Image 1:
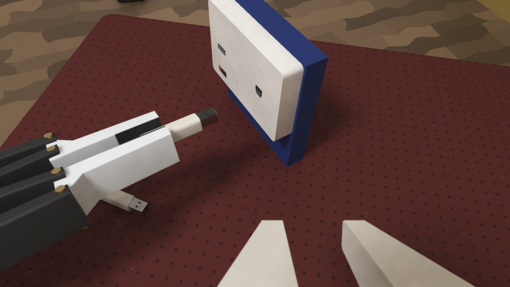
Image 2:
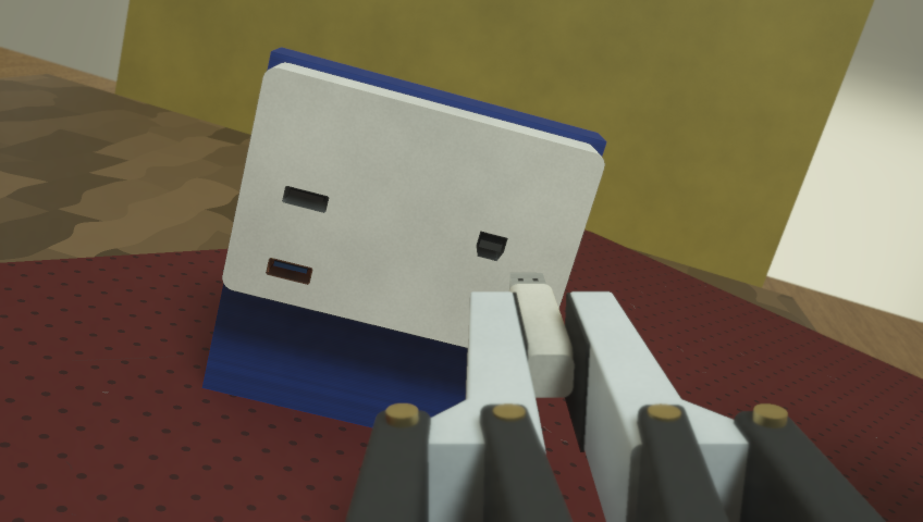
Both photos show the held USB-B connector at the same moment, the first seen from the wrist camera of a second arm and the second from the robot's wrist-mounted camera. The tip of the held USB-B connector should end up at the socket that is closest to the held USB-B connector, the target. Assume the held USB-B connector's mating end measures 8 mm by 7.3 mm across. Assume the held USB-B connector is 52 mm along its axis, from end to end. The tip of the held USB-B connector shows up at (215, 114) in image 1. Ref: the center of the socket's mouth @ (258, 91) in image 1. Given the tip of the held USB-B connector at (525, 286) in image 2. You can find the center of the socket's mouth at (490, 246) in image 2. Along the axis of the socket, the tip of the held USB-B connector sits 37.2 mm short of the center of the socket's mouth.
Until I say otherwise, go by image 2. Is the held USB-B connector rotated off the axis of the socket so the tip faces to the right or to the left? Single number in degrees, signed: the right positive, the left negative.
0
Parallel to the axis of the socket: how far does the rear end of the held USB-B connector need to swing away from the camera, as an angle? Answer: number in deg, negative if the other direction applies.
0
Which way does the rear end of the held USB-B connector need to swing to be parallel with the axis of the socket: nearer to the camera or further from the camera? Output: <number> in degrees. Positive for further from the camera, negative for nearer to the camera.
0
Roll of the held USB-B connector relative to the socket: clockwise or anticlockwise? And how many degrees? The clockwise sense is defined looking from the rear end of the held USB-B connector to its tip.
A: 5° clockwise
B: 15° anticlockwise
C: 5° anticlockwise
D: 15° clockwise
B
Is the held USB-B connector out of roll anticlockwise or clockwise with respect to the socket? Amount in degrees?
15° anticlockwise
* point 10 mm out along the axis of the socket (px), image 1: (246, 96)
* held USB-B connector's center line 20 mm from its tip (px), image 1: (187, 126)
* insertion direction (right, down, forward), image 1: [0.85, -0.40, 0.35]
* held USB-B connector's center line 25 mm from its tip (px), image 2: (535, 323)
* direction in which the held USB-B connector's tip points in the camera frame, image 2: [-0.01, -0.29, 0.96]
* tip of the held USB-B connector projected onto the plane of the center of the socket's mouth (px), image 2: (514, 243)
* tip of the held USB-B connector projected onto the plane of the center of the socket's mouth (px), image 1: (263, 94)
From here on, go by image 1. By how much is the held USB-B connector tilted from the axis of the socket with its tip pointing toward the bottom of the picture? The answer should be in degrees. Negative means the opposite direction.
0
